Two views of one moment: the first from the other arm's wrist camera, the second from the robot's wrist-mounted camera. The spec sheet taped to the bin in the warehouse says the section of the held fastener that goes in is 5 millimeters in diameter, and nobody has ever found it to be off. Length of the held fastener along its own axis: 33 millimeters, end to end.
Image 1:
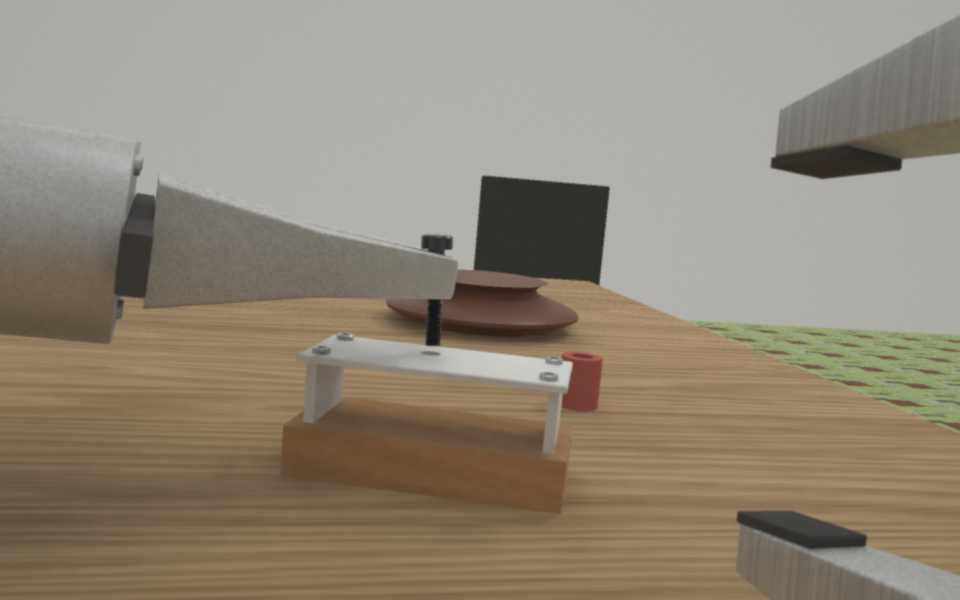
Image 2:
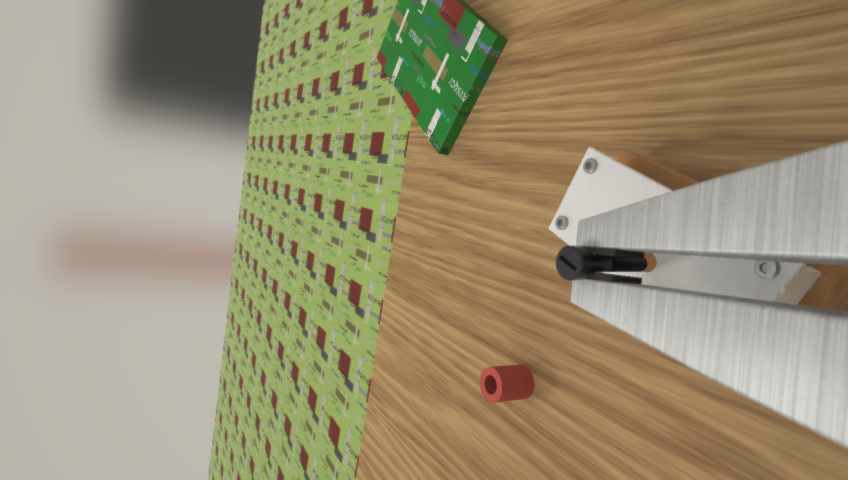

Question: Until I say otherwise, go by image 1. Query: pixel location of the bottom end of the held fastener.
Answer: (432,345)
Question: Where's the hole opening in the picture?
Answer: (430,353)
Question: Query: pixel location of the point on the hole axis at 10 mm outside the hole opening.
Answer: (433,320)
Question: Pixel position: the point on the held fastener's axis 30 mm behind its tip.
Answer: (436,246)
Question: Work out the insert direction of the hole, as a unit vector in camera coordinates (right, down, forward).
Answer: [-0.09, 0.99, 0.14]
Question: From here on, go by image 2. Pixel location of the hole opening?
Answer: (647,262)
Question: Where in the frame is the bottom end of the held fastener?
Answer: (640,263)
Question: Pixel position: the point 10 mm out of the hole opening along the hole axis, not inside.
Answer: (626,260)
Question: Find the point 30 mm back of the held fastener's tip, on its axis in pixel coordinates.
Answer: (575,263)
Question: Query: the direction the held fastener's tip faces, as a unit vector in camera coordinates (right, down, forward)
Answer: [0.84, 0.04, 0.54]
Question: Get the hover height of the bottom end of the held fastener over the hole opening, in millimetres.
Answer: 2.3 mm
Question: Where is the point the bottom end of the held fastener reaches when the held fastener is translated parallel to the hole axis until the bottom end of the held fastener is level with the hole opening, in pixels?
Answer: (645,264)
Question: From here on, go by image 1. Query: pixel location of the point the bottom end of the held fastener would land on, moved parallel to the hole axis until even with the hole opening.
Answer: (432,352)
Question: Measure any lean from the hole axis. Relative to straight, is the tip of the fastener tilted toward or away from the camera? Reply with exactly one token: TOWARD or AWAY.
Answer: TOWARD
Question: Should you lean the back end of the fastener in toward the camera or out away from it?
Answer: toward
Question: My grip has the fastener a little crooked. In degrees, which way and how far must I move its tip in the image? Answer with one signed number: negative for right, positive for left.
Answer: 2.2°
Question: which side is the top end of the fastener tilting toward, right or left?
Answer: left
